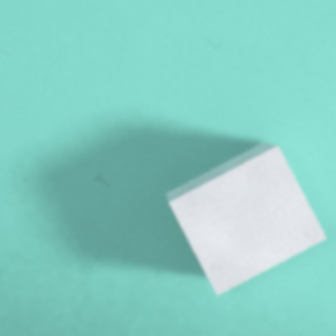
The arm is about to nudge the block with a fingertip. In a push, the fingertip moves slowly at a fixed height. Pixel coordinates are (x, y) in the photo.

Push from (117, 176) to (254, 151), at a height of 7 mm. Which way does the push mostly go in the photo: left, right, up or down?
right

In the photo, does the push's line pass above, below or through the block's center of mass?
Above it

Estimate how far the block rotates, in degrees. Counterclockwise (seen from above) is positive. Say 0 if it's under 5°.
-10
